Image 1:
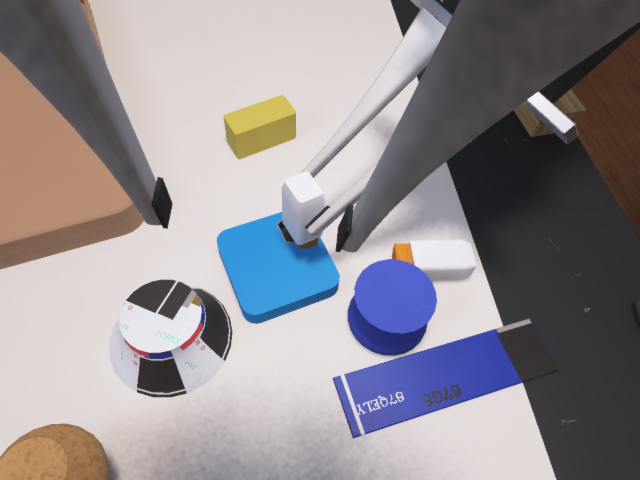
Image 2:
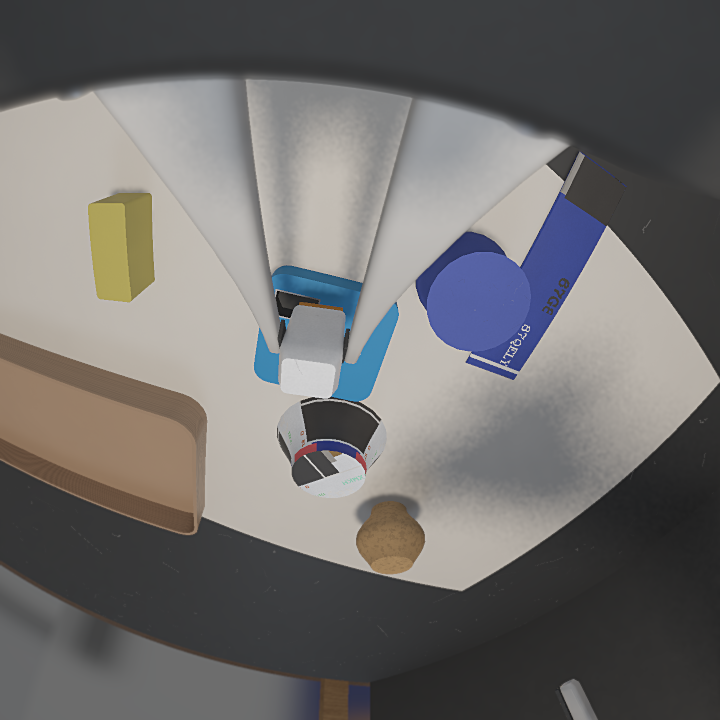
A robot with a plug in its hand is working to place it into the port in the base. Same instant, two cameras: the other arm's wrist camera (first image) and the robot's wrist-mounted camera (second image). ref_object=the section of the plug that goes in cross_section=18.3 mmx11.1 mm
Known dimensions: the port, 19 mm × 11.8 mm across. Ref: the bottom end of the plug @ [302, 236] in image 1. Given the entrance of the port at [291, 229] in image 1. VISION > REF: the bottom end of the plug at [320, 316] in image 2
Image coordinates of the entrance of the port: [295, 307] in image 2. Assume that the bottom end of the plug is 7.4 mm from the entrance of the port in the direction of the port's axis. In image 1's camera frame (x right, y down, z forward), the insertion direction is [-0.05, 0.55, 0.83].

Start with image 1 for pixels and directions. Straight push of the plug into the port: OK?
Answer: Not yet. Twist the plug 6° clockwise, as seen from its tail end. Shift the plug 6.6 mm left and 9.7 mm away from the camera. Then slide it straight in.
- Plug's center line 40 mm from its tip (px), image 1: [303, 193]
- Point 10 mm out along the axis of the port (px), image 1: [291, 220]
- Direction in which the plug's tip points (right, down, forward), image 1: [-0.05, 0.55, 0.84]
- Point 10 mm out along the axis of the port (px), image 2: [291, 317]
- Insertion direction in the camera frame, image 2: [0.00, -0.54, 0.84]
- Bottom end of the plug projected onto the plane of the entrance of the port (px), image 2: [321, 308]
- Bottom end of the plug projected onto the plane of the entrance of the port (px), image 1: [301, 243]
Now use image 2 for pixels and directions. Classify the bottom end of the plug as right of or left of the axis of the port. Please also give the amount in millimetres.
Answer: Right, 11.4 mm
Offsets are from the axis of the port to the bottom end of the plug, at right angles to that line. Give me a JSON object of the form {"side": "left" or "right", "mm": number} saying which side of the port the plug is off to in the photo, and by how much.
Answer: {"side": "right", "mm": 11.4}
